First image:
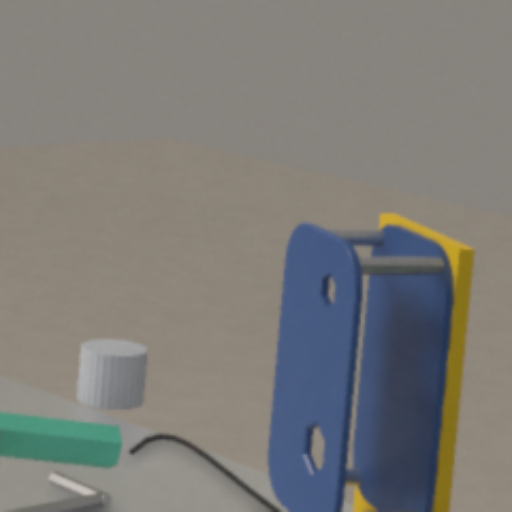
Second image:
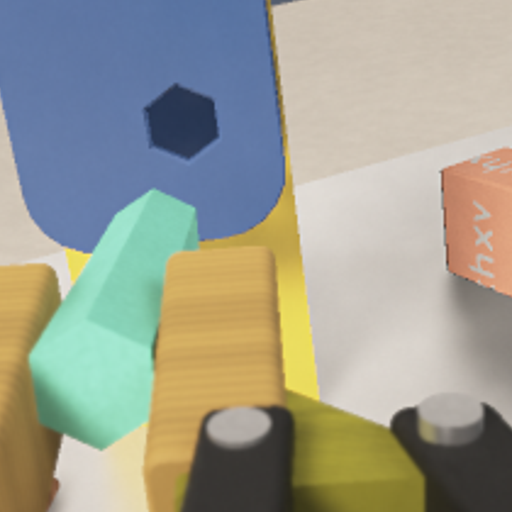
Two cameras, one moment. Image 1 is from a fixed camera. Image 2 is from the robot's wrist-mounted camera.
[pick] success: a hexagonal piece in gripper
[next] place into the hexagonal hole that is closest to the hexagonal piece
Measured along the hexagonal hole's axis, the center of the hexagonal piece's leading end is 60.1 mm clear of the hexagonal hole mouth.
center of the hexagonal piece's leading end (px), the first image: (114, 447)
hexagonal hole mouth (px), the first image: (313, 448)
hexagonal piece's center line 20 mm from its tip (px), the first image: (45, 439)
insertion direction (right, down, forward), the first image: [0.94, 0.05, 0.34]
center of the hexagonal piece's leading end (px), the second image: (158, 233)
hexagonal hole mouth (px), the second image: (182, 124)
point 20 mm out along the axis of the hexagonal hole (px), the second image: (176, 156)
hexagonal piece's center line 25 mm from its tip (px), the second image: (136, 285)
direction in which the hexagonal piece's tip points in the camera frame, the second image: [0.04, -0.30, 0.95]
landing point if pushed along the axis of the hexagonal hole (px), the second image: (181, 116)
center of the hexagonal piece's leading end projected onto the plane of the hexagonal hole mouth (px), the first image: (314, 443)

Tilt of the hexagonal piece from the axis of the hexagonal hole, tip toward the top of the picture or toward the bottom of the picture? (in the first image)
down

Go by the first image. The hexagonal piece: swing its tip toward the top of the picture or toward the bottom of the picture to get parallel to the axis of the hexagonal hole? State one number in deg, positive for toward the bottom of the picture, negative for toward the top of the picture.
-7

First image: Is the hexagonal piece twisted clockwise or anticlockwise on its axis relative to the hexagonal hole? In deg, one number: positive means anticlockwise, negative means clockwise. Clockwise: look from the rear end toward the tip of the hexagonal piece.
-3

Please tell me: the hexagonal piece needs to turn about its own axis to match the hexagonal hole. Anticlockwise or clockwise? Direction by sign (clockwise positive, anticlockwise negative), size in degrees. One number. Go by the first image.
-3

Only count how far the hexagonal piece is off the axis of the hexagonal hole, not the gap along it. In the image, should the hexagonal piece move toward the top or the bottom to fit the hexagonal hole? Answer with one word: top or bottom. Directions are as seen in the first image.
bottom
